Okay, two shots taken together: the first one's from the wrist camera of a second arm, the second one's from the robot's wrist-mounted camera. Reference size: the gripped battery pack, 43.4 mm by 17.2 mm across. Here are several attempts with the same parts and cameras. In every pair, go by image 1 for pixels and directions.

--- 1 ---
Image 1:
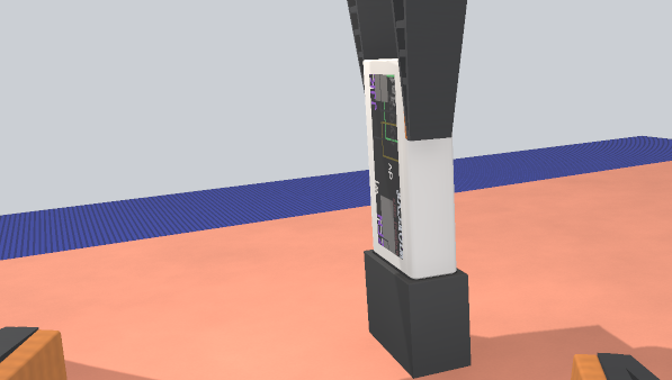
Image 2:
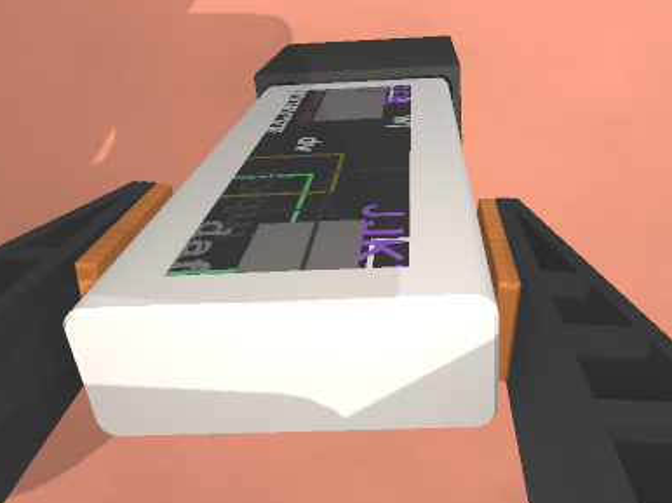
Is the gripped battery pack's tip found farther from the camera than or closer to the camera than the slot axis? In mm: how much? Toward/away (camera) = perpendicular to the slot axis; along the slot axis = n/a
0.3 mm closer
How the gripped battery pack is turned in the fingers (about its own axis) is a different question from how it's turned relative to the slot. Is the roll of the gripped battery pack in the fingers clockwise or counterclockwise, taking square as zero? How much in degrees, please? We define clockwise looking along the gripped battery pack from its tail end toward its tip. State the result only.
6° counterclockwise
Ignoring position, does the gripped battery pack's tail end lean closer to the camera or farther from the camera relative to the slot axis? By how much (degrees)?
0°
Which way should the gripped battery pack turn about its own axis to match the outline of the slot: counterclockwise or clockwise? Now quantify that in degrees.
0°
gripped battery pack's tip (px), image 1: x=412, y=261
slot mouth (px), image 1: x=412, y=261

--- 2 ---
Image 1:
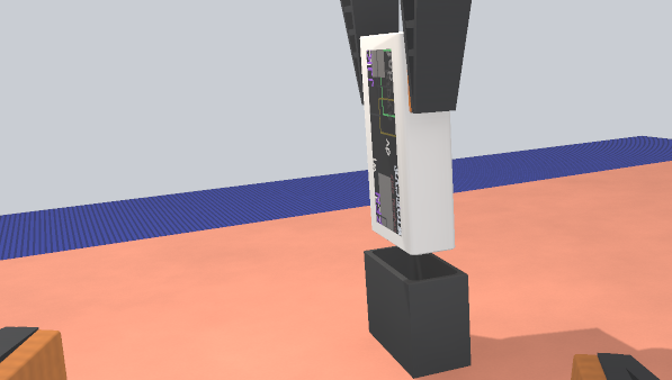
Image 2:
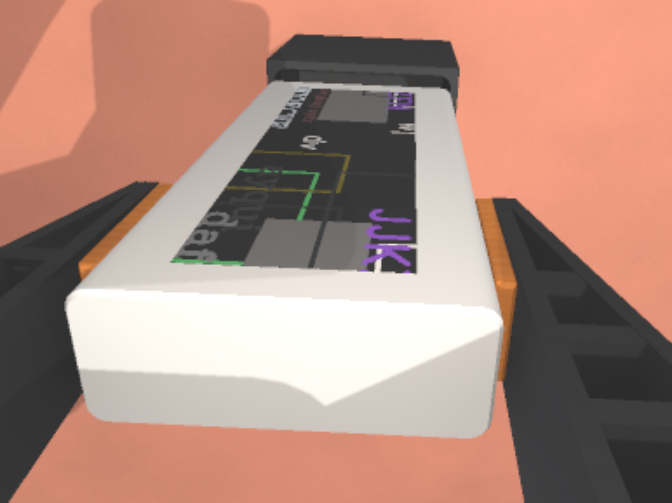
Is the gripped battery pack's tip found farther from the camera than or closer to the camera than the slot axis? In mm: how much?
0.0 mm
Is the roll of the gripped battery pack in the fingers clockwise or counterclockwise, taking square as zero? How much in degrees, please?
0°
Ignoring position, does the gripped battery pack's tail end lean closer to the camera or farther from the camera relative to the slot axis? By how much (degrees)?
0°
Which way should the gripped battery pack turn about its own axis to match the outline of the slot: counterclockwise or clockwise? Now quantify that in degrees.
0°
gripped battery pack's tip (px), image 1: x=411, y=238
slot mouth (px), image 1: x=412, y=261
